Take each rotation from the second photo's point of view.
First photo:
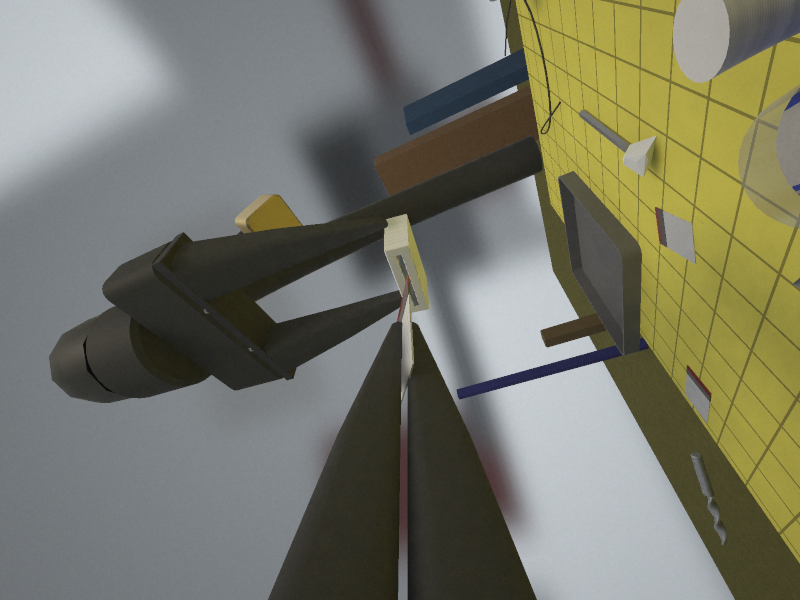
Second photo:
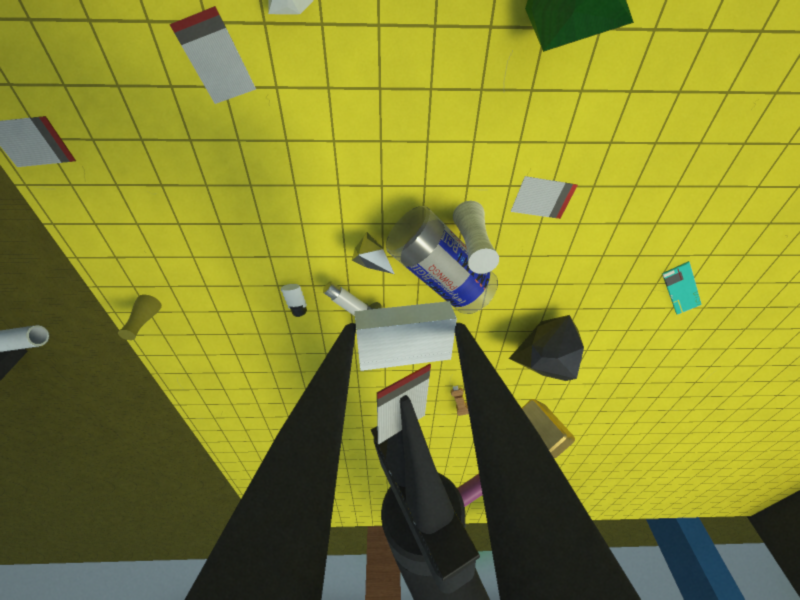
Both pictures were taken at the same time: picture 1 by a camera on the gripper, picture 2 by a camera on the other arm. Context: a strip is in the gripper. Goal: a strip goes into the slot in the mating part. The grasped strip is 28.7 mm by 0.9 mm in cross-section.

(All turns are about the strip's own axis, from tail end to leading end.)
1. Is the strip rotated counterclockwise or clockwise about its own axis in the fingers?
counterclockwise
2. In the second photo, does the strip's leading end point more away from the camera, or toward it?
toward
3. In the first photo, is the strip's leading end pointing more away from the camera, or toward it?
away
